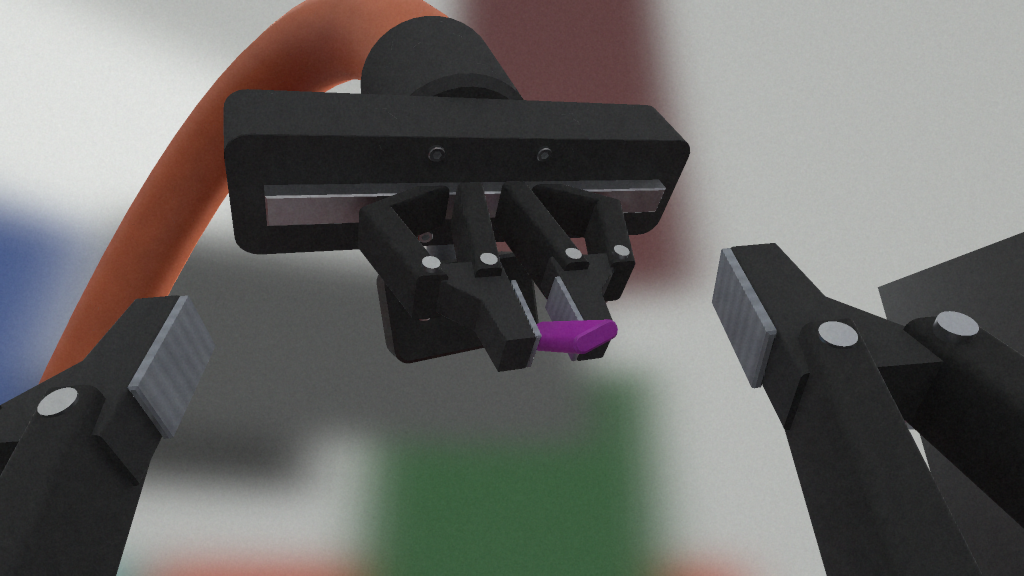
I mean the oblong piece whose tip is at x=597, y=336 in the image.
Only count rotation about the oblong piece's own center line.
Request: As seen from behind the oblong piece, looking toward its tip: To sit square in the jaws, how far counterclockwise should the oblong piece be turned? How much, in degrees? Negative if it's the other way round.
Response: 19
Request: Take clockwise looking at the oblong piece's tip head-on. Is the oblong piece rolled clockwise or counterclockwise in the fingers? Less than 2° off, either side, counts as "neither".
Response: Counterclockwise
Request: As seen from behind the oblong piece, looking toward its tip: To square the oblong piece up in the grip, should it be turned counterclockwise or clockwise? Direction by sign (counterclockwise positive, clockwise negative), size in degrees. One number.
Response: 19
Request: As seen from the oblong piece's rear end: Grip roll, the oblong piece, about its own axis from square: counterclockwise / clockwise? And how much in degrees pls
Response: 19° clockwise
